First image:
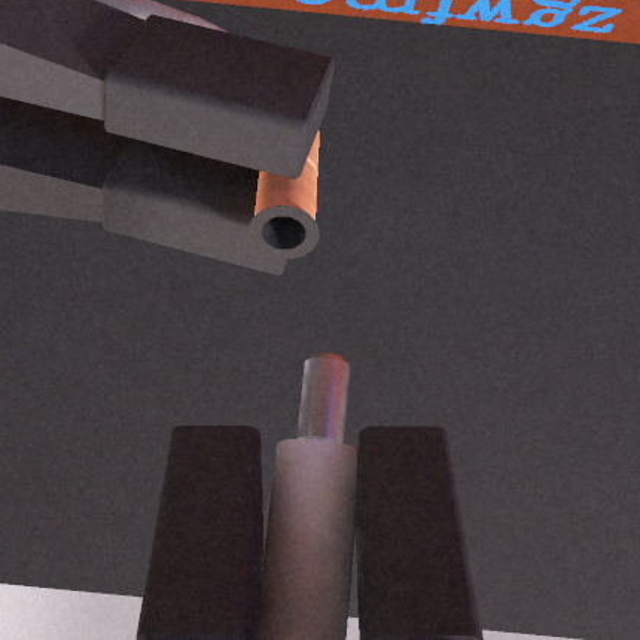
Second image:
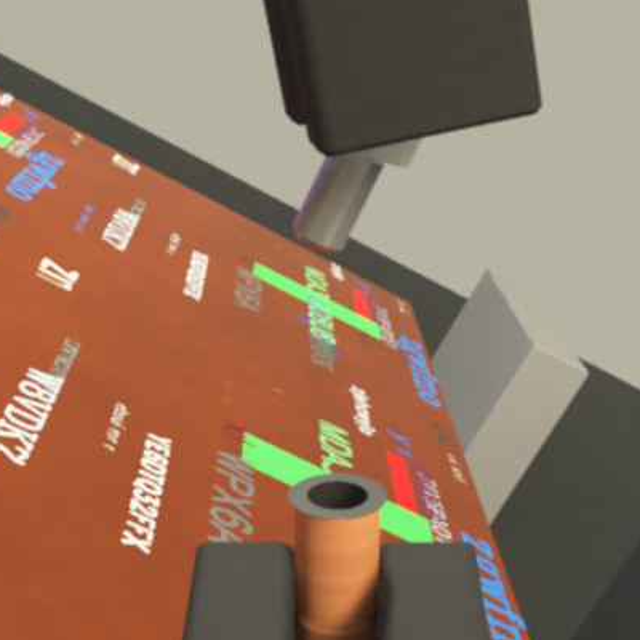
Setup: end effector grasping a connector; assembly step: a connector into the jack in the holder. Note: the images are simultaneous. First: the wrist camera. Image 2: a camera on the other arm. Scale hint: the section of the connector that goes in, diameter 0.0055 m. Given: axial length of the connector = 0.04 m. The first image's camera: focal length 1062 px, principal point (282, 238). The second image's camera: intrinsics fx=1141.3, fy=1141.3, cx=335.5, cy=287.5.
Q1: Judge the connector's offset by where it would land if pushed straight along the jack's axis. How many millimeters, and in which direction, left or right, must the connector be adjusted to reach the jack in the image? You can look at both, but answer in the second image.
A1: 2.5 mm, right
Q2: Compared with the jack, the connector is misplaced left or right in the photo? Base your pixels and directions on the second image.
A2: Left
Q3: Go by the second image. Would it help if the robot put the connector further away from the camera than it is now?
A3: No
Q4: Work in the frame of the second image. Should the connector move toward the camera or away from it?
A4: toward
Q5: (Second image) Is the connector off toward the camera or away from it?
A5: away
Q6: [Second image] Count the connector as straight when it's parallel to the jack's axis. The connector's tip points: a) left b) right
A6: a
